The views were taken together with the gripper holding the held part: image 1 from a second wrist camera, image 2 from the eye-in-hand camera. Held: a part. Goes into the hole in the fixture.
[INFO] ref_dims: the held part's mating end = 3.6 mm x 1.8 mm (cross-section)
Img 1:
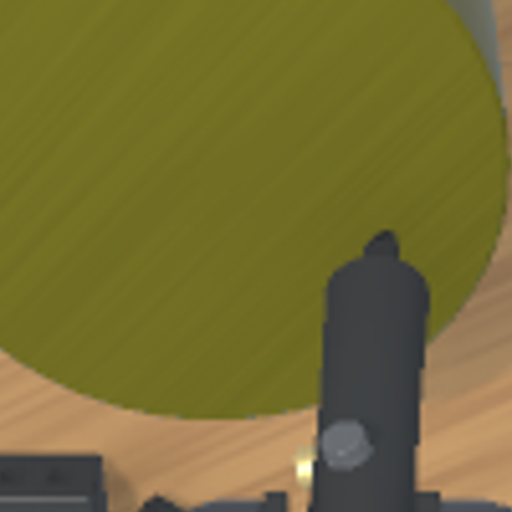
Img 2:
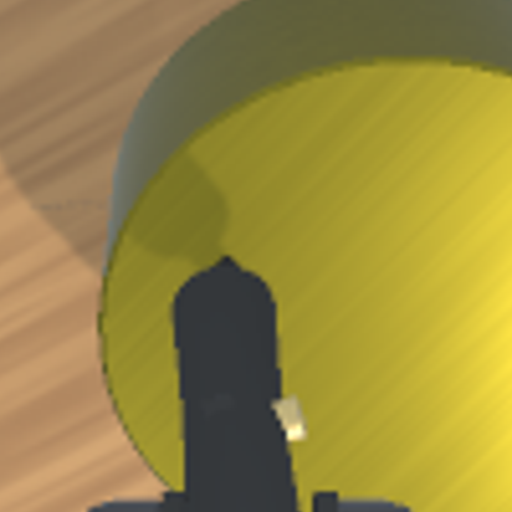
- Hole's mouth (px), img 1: [380, 245]
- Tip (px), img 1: [381, 247]
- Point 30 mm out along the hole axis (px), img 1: [375, 453]
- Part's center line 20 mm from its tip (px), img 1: [371, 385]
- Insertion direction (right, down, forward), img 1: [0.03, -0.47, 0.88]
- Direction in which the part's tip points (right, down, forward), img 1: [0.06, -0.51, 0.86]
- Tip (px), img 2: [220, 273]
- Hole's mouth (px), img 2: [221, 272]
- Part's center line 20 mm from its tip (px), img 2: [230, 380]
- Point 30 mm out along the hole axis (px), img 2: [225, 459]
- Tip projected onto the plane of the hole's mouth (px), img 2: [220, 272]
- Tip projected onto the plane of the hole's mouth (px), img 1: [381, 246]
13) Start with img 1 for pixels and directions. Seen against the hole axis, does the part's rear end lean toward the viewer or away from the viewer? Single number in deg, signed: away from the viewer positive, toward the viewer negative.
2.6
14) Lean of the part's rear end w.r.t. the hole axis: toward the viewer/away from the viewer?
Away
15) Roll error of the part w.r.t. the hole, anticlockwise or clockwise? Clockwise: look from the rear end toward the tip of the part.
Clockwise
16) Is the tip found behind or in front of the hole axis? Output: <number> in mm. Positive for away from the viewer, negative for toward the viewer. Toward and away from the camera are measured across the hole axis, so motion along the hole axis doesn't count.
0.1
